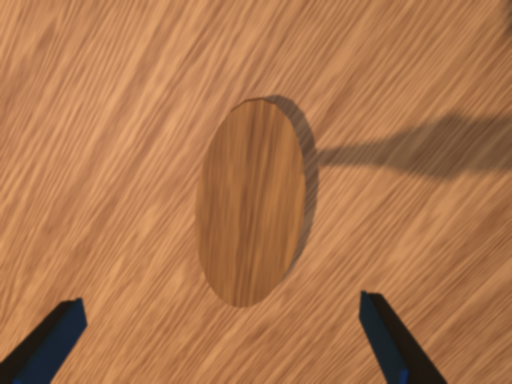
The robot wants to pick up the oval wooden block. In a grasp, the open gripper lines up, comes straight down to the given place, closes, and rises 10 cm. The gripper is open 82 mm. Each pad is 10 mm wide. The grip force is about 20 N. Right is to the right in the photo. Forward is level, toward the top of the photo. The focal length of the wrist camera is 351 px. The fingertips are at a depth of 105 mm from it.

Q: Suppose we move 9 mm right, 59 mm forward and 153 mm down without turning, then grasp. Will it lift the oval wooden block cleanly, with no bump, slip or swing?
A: No.

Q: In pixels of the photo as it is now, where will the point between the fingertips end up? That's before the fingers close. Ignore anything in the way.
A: (250, 85)

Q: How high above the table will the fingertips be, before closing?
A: 12 mm

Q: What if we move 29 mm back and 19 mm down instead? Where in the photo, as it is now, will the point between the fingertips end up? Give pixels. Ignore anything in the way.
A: (229, 340)

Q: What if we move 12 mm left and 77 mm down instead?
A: (210, 212)

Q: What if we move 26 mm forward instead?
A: (219, 228)

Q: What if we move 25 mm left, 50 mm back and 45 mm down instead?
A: (180, 336)
